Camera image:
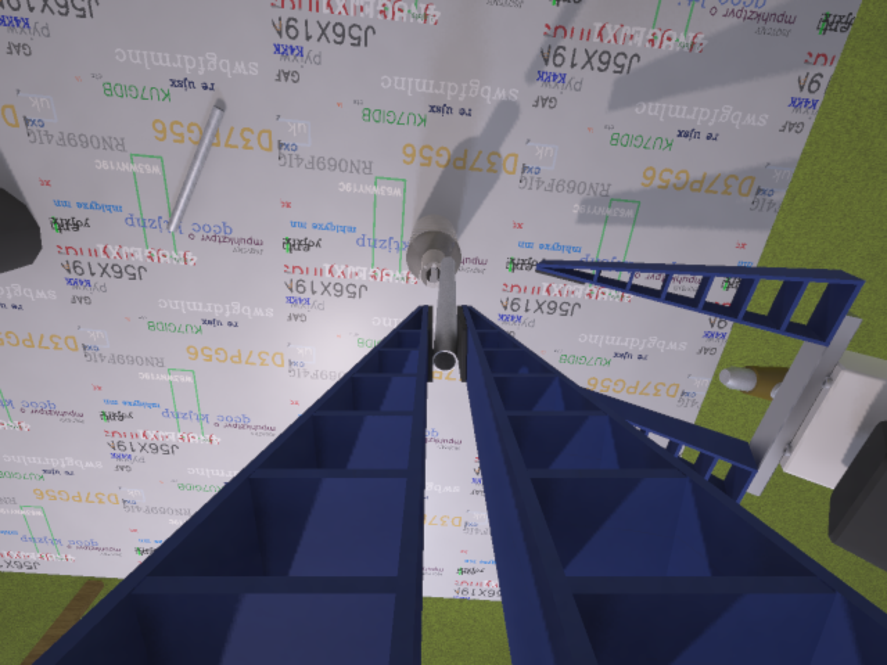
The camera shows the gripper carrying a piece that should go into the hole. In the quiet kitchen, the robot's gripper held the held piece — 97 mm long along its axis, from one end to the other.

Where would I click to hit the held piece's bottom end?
(447, 263)
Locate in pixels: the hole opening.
(434, 275)
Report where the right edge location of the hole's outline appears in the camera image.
(442, 274)
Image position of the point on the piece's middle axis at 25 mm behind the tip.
(447, 280)
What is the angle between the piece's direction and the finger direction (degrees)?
8
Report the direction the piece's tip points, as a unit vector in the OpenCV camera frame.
[0.04, -0.43, 0.90]
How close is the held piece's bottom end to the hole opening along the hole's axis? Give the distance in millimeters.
Unclear at this size: about 6 to 30 mm. A closer look would settle it.
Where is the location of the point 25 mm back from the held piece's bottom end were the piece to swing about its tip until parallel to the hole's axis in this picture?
(449, 277)
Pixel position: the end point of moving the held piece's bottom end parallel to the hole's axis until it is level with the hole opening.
(447, 259)
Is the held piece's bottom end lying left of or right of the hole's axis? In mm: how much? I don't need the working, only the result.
7.7 mm right
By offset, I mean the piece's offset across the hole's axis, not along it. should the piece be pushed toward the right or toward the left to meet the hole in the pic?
toward the left
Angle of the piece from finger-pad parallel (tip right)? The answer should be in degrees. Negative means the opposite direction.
+2
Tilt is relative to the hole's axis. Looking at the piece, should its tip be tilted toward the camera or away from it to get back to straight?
away
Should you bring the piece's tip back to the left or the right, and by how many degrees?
The left, 3°
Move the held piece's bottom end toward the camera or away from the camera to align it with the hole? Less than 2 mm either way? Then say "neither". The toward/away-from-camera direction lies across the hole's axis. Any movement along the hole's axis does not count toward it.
away
